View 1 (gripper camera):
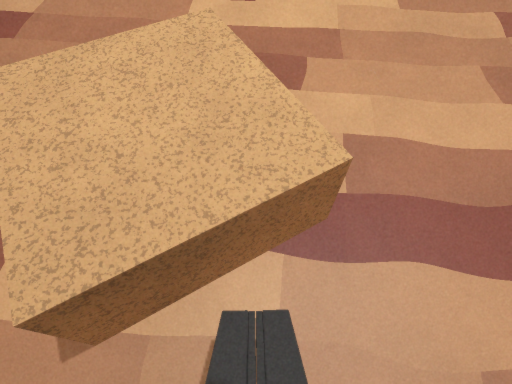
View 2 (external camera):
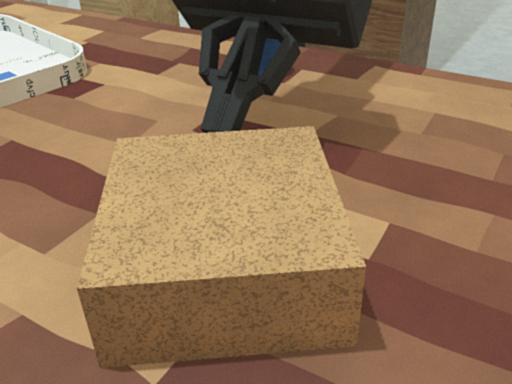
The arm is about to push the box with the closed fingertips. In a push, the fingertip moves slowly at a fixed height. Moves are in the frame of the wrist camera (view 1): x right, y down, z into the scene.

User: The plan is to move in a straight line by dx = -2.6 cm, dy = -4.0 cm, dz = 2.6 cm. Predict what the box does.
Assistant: It slides along with almost no turn.

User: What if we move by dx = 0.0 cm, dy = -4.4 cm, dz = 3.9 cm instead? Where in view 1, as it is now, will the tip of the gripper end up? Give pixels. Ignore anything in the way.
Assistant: [255, 194]

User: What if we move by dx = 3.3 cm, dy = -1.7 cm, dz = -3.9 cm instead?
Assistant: [414, 329]

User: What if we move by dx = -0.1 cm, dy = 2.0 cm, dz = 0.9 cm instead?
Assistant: [253, 372]

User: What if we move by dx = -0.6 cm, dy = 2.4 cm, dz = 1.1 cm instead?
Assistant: [238, 379]

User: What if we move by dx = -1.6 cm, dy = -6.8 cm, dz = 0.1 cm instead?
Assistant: [206, 123]
